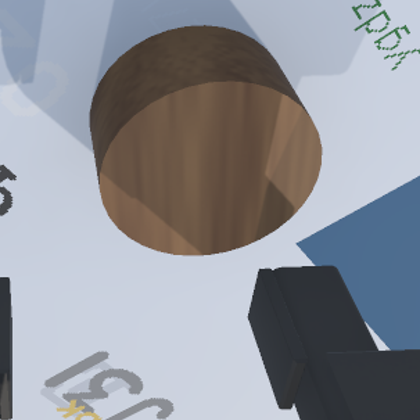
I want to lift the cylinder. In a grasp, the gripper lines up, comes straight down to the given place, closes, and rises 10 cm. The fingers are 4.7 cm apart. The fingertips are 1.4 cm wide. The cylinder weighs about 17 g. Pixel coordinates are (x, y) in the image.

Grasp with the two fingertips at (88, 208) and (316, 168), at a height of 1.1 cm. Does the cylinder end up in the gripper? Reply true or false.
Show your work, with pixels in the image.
Way in: clear.
The fingers overlap it by 1.0 cm from their tips.
Width at the pads: 3.9 cm
Once gripped, the pads press on it about 10° from head-on.
Weight: about 17 g
Center of mass: (197, 143), 1.1 cm horizontally from the middle of where it's gripped
The pads can hold that.
Answer: true
